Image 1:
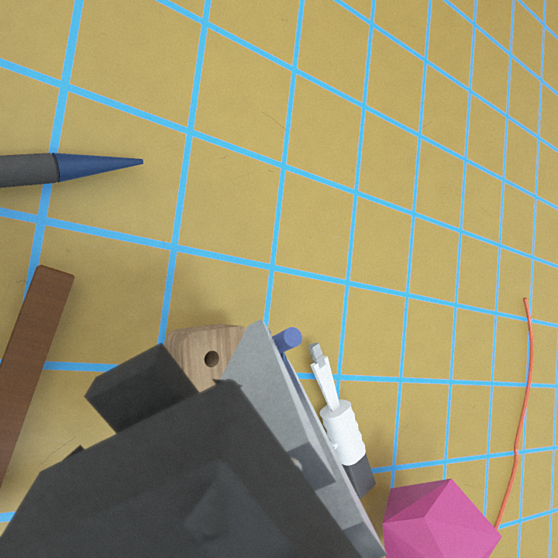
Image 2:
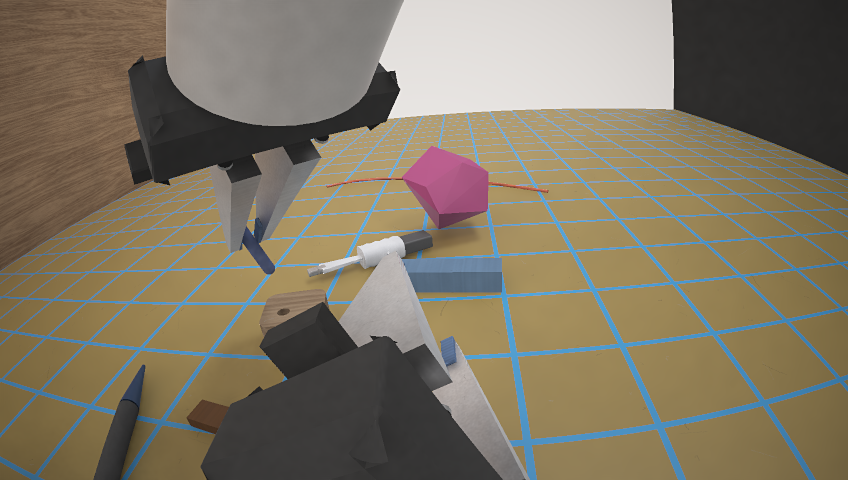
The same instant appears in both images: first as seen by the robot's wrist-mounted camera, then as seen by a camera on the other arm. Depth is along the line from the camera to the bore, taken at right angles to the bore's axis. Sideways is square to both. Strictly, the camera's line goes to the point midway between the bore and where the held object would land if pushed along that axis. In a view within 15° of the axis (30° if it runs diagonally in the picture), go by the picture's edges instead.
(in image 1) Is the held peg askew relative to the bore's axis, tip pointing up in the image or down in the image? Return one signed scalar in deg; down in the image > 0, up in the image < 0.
13
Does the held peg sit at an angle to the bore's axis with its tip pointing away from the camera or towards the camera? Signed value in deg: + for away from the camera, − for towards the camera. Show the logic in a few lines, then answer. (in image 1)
Tip at (249, 357)
30 mm back along its center line: (282, 342)
If it were straight, that would be at (300, 368)
The difference has a component of 20.2 px towards the camera
At about 2.49 px/mm, that's 20.2 / 2.49 = 8.1 mm
Its back end leans asin(8.1 / 30) = 16° that way, so its tip points away from the camera
Answer: 16
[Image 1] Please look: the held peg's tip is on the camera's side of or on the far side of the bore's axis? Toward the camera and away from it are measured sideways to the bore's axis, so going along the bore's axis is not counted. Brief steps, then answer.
Image 1: tip at (249, 357), bore at (211, 358)
Image 2: tip at (272, 272), bore at (283, 311)
Let g be the gap along the axis, d the offset away from image 1's camera, and s the offset downward in image 1
s ≈ -3.9 mm
In image 1 it looks 13.3 mm out along the axis: 0.48 g + 0.87 d + 0.02 s = 13.3
In image 2 it looks 19.7 mm out along the axis: 0.87 g + 0.39 d - 0.29 s = 19.7
Solving: g = 19.2 mm, d = 4.8 mm
Answer: far side
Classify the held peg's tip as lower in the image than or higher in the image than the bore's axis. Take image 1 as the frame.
higher
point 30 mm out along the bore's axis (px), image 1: (252, 369)
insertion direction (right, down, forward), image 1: [-0.58, 0.03, 0.82]
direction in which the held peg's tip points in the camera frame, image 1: [-0.38, 0.31, 0.87]
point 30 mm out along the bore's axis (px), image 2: (268, 257)
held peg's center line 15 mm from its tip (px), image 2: (255, 250)
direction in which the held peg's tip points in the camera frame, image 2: [0.35, 0.75, 0.56]
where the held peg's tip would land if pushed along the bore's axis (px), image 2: (281, 306)
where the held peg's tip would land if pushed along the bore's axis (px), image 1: (224, 351)
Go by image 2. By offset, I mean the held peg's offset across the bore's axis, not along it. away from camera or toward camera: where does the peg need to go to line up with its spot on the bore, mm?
toward camera, 6.1 mm
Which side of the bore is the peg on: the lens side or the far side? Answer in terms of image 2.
the far side
